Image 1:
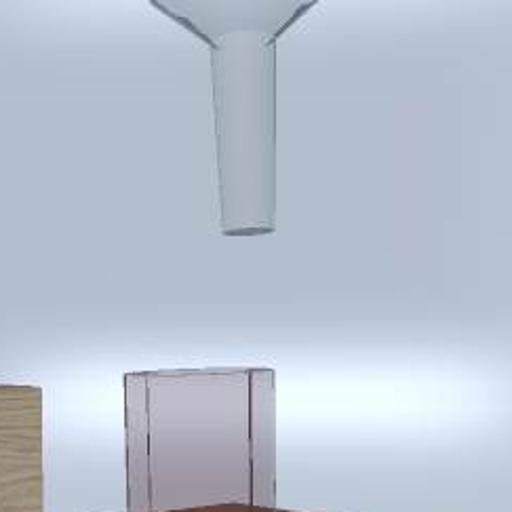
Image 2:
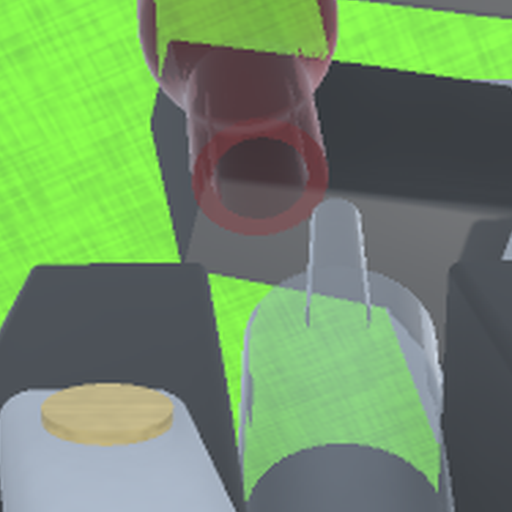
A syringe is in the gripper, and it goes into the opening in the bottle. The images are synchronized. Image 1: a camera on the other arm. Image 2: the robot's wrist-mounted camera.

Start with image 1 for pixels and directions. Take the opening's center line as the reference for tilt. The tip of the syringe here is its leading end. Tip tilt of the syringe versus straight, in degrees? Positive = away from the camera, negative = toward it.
-6°
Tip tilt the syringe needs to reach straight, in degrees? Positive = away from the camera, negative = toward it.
+6°
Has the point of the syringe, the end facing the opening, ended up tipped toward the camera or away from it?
Toward the camera
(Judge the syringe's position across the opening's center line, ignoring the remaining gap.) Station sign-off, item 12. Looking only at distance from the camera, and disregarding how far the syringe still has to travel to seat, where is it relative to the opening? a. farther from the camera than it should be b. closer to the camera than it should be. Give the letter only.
b
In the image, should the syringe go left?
Yes
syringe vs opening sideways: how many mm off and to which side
3.2 mm, right
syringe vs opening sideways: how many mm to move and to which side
3.2 mm, left
